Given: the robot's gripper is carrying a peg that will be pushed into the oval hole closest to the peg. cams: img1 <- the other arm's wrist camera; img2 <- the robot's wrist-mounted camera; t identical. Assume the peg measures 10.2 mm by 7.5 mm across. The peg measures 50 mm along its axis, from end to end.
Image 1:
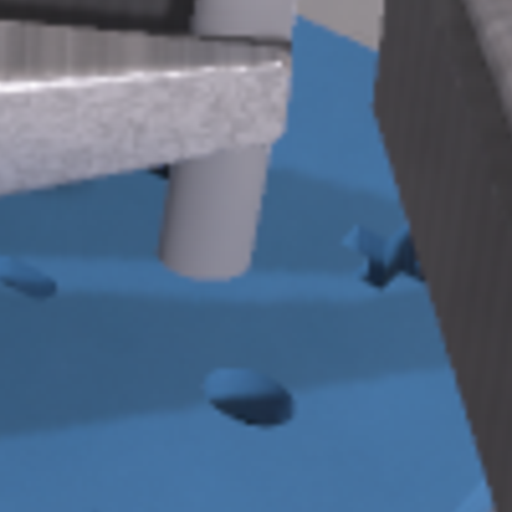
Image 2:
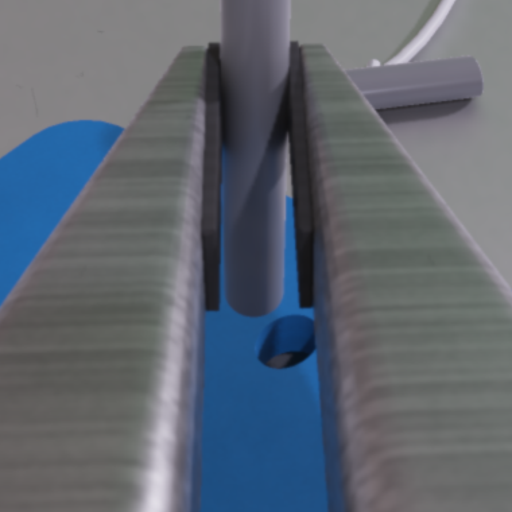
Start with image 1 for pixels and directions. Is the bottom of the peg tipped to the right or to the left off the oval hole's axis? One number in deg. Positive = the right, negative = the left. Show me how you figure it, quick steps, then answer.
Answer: Bottom at [202, 258]
30 mm back along its center line: [239, 40]
If it were straight, that would be at [226, 36]
The difference has a component of 13.5 px to the right
At about 9.84 px/mm, that's 13.5 / 9.84 = 1.4 mm
Its top leans asin(1.4 / 30) = 3° that way, so its bottom points to the left
So: -3
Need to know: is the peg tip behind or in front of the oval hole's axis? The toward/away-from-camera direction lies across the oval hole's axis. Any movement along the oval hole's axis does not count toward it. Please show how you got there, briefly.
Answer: Image 1: bottom at [202, 258], oval hole at [249, 396]
Image 2: bottom at [253, 291], oval hole at [287, 341]
Let g be the gap along the axis, d the offset away from image 1's camera, and s the offset to the right in image 1
s ≈ -6.7 mm
In image 1 it looks 14.1 mm out along the axis: 0.73 g + 0.68 d + 0.01 s = 14.1
In image 2 it looks -4.3 mm across the axis (right is positive): -1.0 d + 0.07 s = -4.3
Solving: g = 15.8 mm, d = 3.8 mm
So: behind
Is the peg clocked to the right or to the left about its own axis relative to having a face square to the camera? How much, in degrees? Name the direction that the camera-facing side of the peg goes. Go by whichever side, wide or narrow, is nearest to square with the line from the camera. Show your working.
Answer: Across its bottom, its midline runs from [156, 254] to [249, 262]
Square to the camera, that would run from [156, 250] to [249, 266]
So it's rolled about 8° to the right
So: right, 8°
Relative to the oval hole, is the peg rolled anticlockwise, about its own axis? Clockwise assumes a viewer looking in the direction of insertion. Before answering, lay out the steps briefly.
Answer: Across its bottom, its midline runs from [156, 254] to [249, 262]
Matched to the oval hole, that would run from [164, 237] to [241, 279]
So it's rolled about 35° anticlockwise
So: yes
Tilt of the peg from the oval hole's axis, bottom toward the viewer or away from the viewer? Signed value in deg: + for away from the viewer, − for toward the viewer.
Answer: 1
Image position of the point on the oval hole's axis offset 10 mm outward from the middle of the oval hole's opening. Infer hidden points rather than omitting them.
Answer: [257, 329]
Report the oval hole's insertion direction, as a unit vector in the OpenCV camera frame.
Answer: [-0.02, 0.79, 0.62]
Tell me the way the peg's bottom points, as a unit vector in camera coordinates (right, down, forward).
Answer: [-0.06, 0.77, 0.63]
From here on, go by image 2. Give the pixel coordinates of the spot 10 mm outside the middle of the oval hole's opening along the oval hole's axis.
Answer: [287, 288]
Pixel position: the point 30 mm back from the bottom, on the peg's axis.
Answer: [254, 88]
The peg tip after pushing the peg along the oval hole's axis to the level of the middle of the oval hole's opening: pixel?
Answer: [255, 376]
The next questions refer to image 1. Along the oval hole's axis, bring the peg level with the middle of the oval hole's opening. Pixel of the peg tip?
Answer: [191, 365]
